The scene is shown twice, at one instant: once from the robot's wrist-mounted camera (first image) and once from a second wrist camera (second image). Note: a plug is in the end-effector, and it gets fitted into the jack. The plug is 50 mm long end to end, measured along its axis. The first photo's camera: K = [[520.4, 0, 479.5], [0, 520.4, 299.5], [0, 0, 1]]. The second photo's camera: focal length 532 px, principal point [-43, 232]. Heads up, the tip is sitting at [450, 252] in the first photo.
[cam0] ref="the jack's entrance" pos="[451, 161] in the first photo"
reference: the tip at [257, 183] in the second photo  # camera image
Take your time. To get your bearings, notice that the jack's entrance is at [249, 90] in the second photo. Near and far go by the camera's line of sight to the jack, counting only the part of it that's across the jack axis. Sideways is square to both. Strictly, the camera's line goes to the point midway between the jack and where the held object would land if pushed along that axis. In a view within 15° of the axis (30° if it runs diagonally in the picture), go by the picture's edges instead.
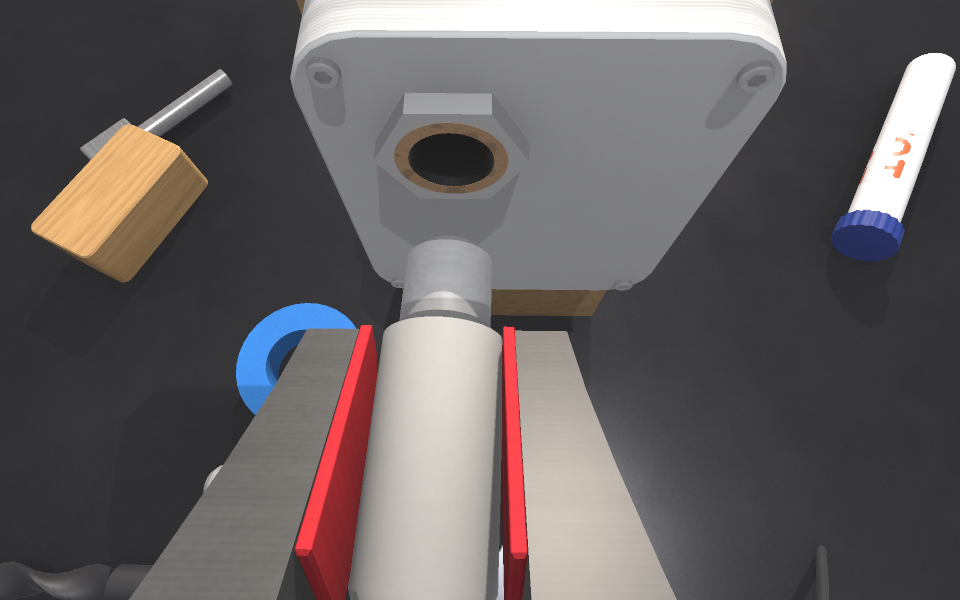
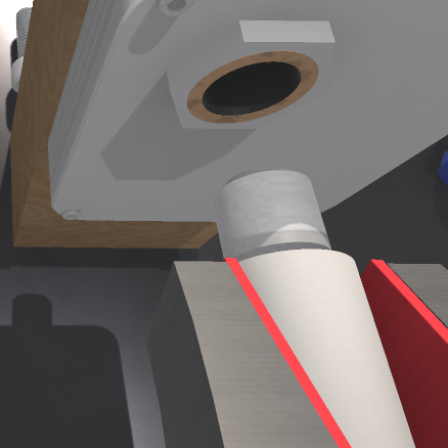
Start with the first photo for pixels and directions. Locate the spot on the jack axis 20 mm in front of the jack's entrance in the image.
[446, 285]
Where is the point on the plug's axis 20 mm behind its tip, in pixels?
[440, 386]
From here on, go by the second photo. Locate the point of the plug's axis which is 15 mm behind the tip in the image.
[282, 282]
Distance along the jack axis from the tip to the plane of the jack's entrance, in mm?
13.3 mm
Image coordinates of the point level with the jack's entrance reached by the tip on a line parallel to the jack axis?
[239, 103]
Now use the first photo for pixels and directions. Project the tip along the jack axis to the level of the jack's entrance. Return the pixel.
[453, 174]
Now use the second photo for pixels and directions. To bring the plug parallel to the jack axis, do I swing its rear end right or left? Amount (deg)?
1 deg left
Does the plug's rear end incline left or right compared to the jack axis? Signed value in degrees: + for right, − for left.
+1
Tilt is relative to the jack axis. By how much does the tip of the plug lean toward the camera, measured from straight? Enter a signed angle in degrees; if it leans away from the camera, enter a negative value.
-6°
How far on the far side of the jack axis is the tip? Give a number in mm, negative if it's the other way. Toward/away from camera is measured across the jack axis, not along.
+2.8
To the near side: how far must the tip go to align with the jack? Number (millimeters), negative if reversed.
+2.8
